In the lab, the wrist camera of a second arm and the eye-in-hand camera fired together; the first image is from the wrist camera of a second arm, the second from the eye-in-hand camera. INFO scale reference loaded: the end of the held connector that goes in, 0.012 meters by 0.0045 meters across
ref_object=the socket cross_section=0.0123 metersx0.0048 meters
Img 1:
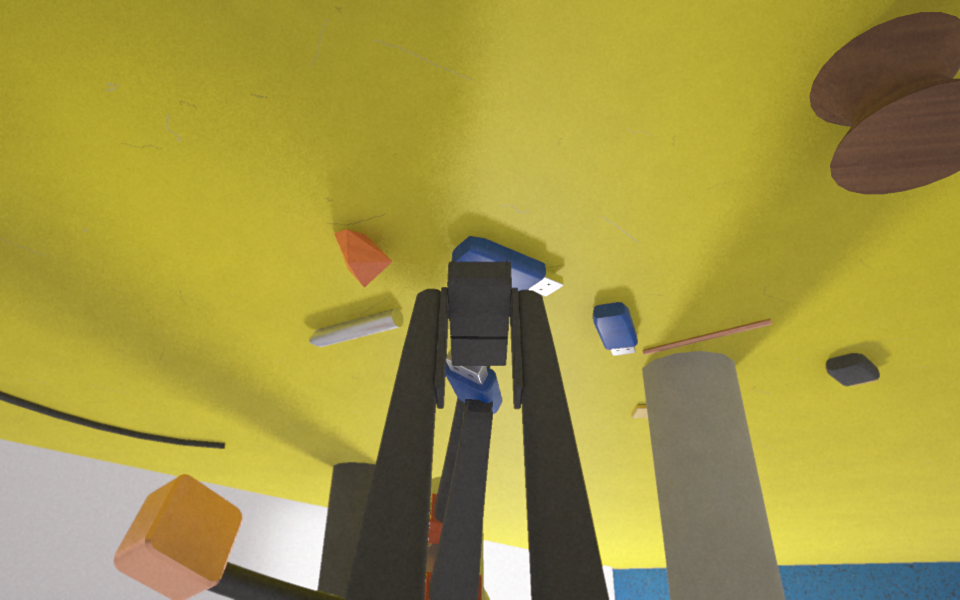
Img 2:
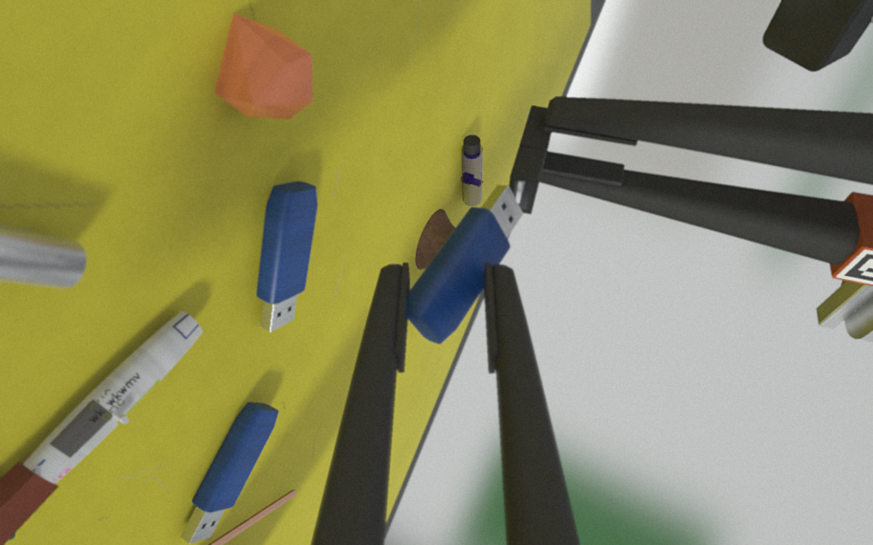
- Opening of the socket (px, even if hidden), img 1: [479, 354]
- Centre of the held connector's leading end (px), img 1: [464, 360]
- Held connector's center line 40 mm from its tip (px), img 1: [478, 394]
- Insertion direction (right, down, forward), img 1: [0.00, -0.65, -0.76]
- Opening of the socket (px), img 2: [521, 195]
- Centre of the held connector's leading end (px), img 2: [510, 199]
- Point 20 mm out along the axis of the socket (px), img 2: [507, 242]
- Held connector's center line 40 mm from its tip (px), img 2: [440, 300]
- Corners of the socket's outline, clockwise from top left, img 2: [515, 179], [531, 182], [526, 209], [511, 206]
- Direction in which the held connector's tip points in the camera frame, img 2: [0.54, -0.75, 0.38]
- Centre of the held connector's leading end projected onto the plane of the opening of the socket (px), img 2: [515, 183]
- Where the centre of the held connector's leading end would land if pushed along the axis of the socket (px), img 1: [464, 347]
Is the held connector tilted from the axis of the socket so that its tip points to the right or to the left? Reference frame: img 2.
Right
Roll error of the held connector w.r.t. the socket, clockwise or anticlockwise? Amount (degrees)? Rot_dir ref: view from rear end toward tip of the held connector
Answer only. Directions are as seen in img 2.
Anticlockwise, 29°
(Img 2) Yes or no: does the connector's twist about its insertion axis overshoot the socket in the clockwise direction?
No
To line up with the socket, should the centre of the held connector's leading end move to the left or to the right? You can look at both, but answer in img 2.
Right
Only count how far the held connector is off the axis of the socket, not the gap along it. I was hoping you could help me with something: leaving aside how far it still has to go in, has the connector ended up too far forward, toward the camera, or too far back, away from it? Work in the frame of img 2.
forward
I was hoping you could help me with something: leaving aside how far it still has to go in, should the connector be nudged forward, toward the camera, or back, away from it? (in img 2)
back
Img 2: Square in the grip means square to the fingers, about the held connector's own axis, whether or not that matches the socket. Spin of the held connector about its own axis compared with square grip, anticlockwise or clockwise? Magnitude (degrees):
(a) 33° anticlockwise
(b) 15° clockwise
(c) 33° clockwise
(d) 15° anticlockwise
a
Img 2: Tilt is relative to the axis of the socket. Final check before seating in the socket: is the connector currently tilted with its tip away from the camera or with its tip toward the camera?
It is tilted with its tip 8° toward the camera.
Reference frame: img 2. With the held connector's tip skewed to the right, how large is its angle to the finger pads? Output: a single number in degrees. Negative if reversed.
+32
